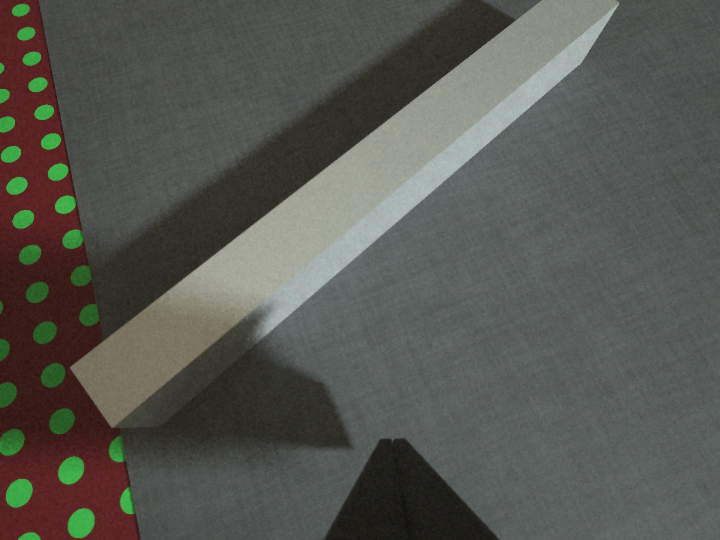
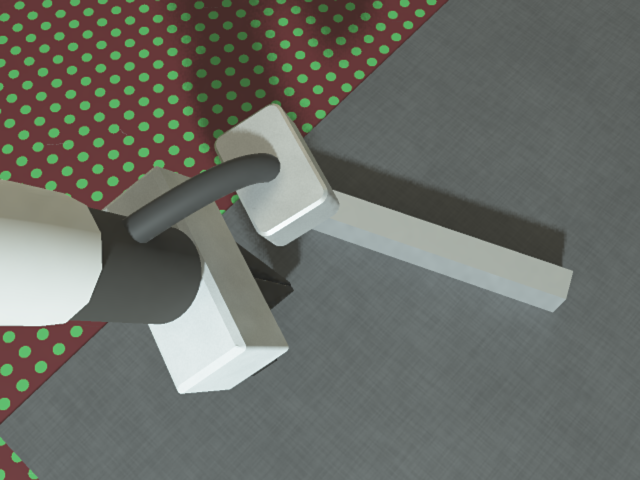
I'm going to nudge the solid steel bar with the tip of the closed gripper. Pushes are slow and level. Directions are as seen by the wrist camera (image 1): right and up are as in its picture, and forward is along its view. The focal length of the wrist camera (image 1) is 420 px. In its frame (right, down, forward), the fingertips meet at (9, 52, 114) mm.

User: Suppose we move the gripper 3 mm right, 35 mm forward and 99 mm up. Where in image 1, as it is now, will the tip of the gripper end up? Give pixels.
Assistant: (391, 138)

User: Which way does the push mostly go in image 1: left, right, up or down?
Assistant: up

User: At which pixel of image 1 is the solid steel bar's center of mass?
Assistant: (389, 177)

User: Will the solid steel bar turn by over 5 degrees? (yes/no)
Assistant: no

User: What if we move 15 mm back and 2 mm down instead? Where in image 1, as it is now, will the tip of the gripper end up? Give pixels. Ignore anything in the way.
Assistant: (396, 501)

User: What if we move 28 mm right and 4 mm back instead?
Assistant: (500, 469)
